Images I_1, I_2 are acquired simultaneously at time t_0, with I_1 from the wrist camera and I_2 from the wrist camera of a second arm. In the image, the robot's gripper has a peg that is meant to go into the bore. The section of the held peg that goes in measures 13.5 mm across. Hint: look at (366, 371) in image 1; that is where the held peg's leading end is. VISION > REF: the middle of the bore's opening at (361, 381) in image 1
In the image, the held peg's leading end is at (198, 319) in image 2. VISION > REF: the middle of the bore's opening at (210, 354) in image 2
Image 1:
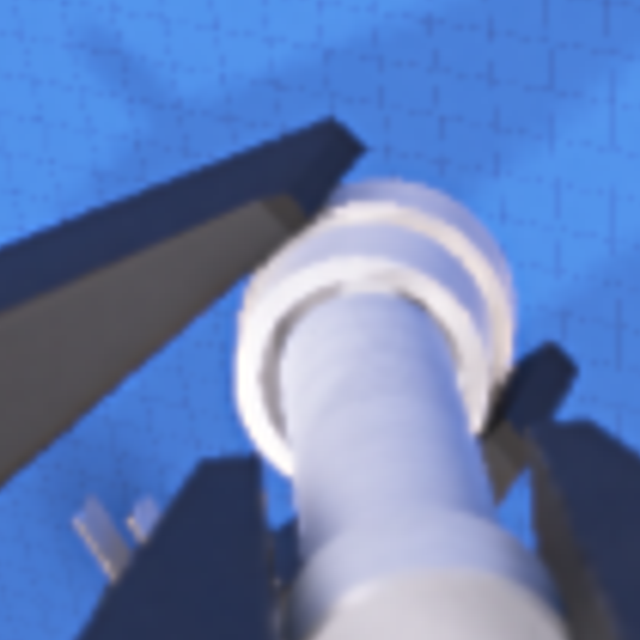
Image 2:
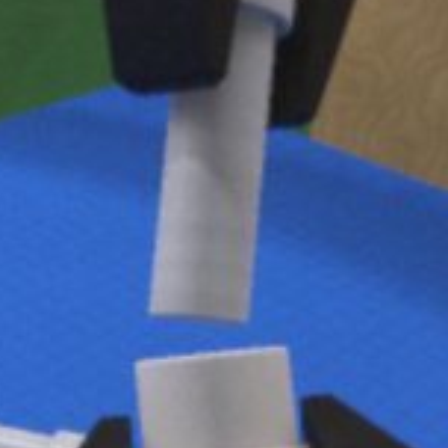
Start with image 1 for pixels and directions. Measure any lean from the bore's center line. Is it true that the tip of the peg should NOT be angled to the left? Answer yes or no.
yes

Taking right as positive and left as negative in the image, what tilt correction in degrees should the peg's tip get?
11.3°

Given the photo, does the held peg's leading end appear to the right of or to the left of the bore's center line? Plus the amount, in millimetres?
Right, 0.2 mm

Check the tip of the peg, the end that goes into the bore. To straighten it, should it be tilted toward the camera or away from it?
Away from it

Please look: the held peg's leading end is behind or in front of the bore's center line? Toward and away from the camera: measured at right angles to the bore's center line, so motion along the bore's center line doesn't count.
In front

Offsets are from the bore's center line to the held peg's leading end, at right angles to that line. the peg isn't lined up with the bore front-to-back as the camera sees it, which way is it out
forward, toward the camera
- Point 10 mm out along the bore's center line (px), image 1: (349, 418)
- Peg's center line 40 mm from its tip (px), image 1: (418, 622)
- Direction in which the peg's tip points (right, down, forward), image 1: [-0.03, -0.33, 0.94]
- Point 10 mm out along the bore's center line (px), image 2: (202, 280)
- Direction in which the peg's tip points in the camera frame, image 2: [-0.10, 0.99, -0.12]
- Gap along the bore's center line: 4.9 mm
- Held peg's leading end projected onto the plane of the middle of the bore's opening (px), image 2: (202, 355)
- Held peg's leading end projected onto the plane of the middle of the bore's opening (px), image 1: (371, 354)
